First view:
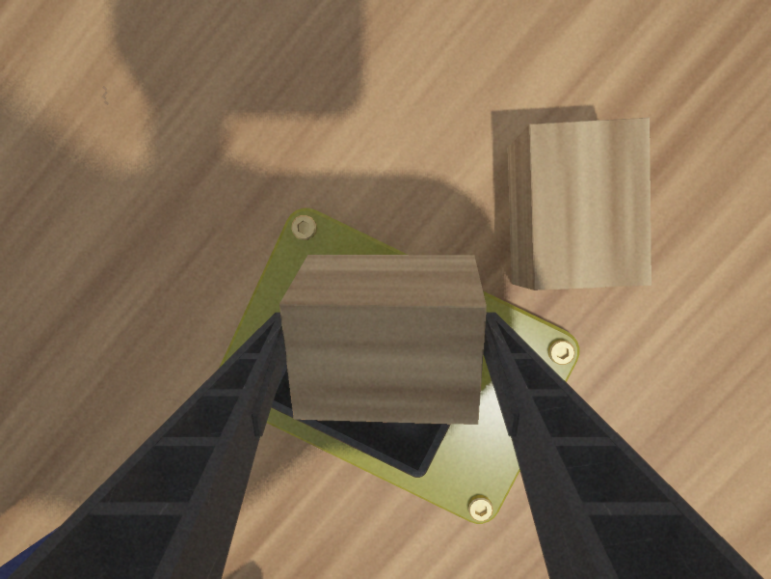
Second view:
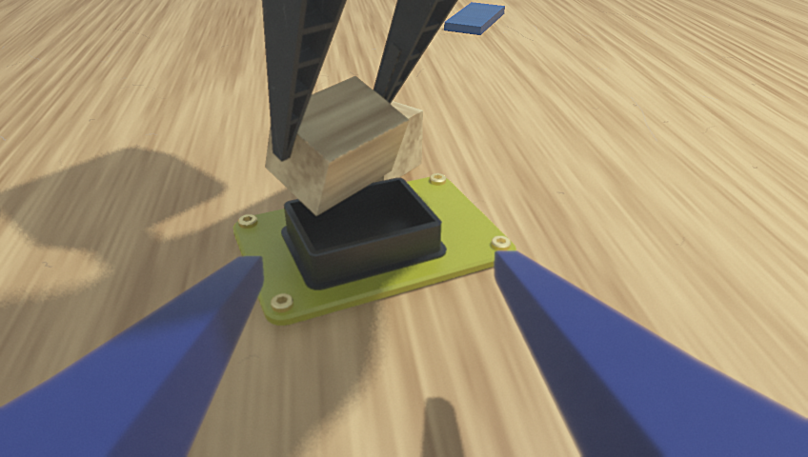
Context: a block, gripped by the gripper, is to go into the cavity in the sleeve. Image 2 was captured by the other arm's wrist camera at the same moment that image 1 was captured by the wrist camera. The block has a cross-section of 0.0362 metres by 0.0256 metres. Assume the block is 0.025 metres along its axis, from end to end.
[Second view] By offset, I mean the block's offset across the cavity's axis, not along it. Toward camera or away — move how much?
18 mm toward the camera.
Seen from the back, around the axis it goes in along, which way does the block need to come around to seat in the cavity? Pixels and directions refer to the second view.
Clockwise
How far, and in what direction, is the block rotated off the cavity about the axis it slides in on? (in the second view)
25.8 degrees counterclockwise
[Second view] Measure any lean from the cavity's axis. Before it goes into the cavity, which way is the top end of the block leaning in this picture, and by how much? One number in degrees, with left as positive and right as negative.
-12.9°
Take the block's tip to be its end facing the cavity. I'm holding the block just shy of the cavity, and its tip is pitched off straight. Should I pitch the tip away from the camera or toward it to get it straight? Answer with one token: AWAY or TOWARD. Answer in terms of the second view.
TOWARD
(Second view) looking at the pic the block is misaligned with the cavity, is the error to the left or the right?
to the left
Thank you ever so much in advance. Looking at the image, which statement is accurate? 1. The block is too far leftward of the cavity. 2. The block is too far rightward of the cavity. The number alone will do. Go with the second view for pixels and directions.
1
